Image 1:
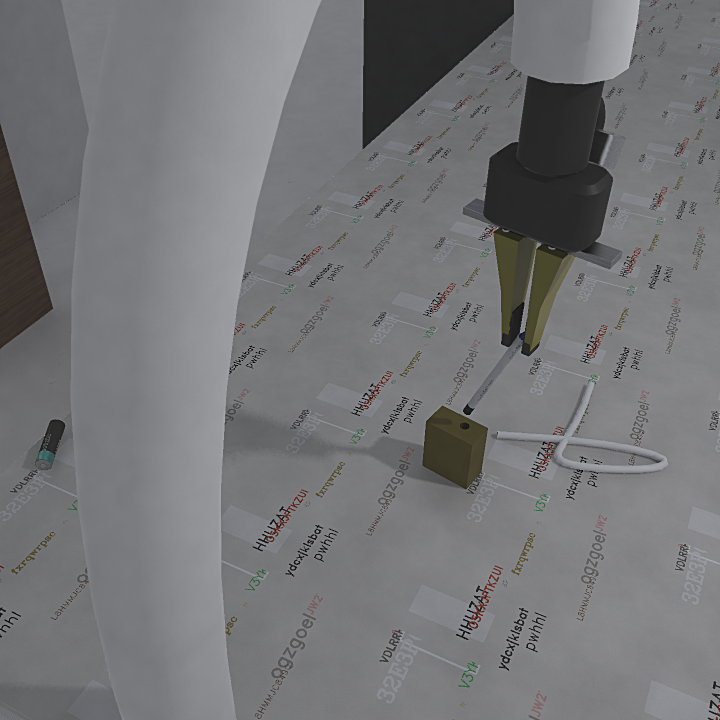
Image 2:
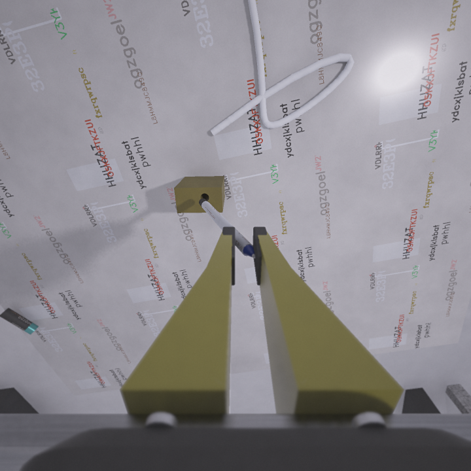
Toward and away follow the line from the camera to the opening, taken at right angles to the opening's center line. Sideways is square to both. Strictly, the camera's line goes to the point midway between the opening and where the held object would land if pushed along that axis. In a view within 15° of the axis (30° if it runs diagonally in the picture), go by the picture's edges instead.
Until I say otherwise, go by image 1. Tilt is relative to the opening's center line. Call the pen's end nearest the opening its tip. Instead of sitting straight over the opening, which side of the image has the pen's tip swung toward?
Left
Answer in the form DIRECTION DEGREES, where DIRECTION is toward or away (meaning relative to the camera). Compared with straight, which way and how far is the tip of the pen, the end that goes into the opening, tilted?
away 8.7
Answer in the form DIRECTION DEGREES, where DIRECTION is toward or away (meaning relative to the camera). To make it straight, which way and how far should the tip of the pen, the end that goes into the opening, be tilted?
toward 8.7
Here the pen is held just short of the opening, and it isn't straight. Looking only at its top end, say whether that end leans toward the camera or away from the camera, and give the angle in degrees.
Toward the camera, 8.7°
